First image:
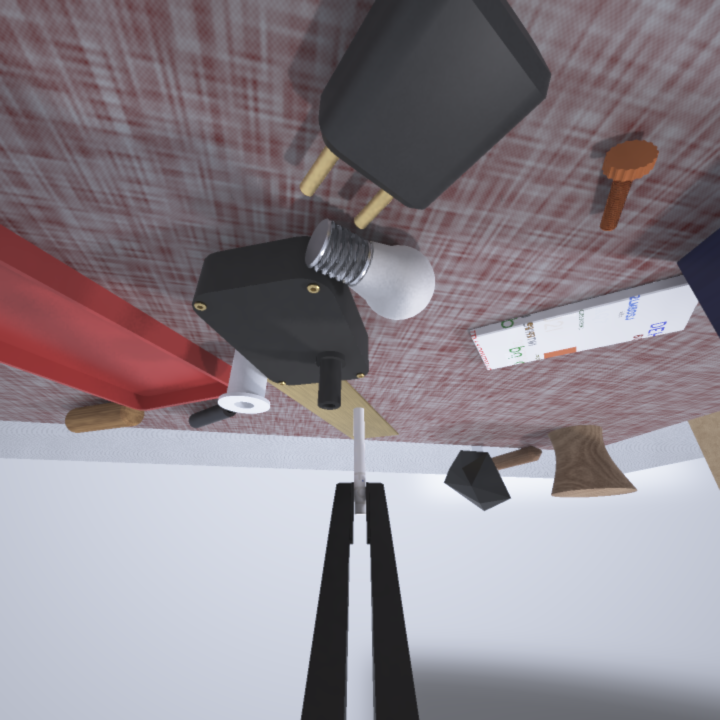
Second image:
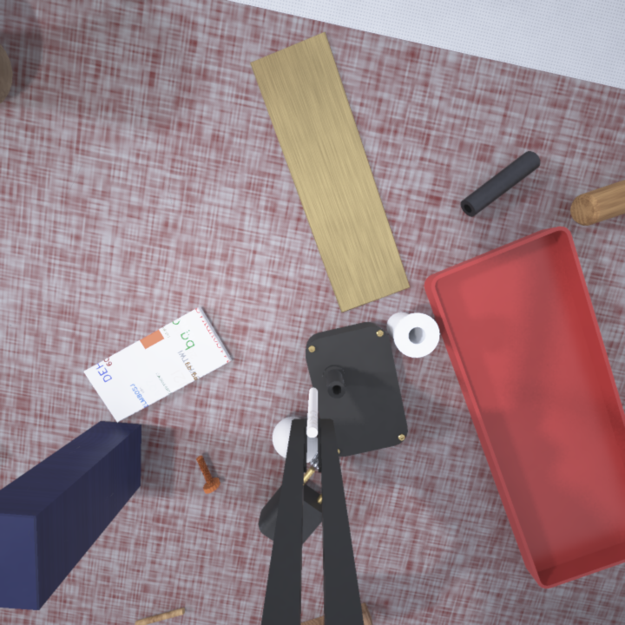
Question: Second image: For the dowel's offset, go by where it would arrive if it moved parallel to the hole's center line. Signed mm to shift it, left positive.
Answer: -13 mm
